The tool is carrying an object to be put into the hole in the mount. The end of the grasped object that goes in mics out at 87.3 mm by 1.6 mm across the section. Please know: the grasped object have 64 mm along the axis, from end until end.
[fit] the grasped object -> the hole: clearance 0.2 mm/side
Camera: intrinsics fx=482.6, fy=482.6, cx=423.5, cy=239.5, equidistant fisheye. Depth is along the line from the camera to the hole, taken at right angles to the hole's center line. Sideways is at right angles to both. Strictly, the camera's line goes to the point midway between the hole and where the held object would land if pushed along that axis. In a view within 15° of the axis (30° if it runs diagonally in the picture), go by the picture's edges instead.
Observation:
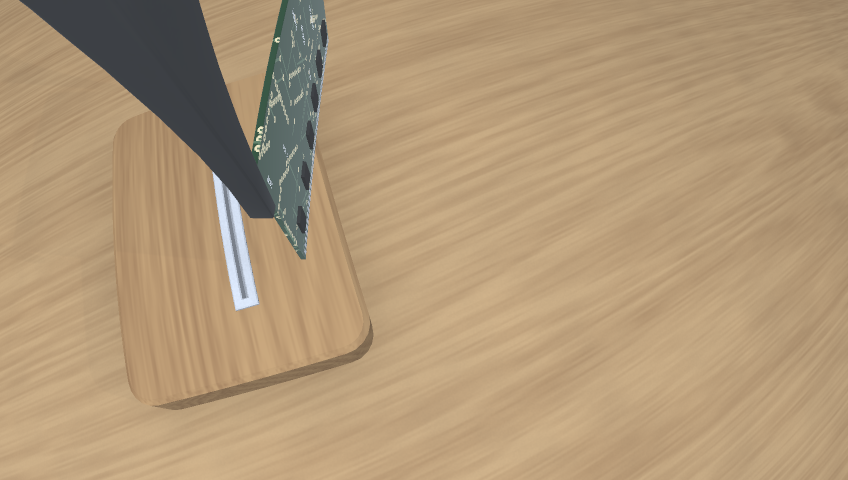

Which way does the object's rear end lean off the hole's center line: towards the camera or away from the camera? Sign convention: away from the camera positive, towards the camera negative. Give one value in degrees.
-7
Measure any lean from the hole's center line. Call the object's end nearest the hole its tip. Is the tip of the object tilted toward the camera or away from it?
away
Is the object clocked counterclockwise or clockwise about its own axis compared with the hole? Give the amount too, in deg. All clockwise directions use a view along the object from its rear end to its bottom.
19 deg clockwise
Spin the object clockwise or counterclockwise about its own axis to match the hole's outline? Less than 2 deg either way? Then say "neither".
Counterclockwise
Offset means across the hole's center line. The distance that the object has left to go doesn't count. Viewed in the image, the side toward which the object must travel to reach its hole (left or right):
Left
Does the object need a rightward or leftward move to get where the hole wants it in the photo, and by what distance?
Leftward, 37.0 mm
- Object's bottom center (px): (314, 136)
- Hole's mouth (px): (225, 188)
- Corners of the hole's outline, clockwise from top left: (212, 106), (216, 105), (246, 292), (241, 293)
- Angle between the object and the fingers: 12 deg
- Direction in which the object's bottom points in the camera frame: [-0.08, 0.29, 0.95]
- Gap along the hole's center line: 14.9 mm
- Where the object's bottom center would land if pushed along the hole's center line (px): (320, 159)
